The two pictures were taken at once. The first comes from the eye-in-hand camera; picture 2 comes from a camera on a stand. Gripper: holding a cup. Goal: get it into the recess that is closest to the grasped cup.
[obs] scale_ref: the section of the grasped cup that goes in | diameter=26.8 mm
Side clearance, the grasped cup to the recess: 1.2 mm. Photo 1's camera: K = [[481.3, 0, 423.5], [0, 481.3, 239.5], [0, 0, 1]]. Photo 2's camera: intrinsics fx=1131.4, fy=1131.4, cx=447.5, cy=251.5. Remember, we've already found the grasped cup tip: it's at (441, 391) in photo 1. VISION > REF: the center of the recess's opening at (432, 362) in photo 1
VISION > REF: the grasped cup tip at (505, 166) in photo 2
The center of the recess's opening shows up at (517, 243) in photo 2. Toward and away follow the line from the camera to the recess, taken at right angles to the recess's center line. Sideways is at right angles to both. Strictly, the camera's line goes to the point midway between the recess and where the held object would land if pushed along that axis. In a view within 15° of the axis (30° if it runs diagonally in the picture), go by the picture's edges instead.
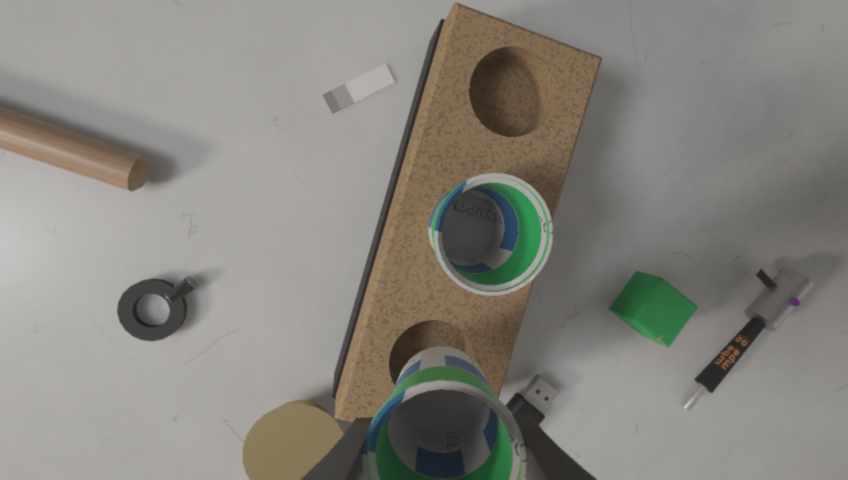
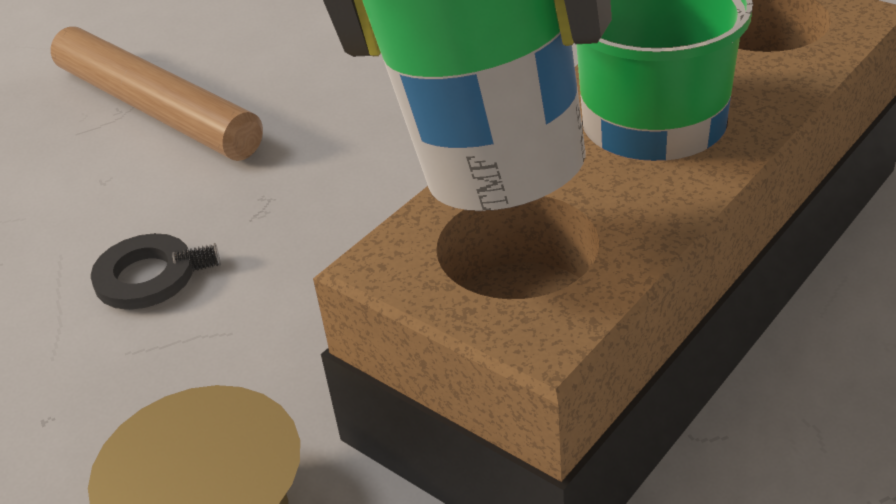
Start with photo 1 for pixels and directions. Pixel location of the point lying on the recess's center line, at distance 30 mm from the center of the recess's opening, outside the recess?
(450, 399)
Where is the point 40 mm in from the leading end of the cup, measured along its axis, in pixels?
(443, 455)
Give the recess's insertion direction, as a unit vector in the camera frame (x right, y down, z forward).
[-0.15, -0.09, 0.98]
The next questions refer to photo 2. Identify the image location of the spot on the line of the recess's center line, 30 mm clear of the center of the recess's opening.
(507, 102)
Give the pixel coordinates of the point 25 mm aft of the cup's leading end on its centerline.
(473, 28)
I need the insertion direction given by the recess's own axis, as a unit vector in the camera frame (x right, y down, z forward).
[0.09, 0.76, 0.65]
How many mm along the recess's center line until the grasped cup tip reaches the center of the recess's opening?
19 mm
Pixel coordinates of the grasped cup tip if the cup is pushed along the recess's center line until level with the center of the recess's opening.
(512, 251)
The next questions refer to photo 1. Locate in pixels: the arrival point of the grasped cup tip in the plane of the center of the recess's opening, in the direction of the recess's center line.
(431, 368)
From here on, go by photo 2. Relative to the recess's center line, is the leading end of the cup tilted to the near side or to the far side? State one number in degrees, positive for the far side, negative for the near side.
-7
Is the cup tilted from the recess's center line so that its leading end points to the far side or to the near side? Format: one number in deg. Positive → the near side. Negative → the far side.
+7
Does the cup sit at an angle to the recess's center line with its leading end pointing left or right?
Right
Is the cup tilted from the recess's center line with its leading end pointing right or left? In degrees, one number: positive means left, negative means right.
-8
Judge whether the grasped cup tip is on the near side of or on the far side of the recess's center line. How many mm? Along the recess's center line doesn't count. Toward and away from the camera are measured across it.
Near side, 2 mm
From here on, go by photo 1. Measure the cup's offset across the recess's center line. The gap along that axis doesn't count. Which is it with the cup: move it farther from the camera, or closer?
Move it closer to the camera, 2 mm.
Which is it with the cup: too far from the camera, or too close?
Too far from the camera, 2 mm.
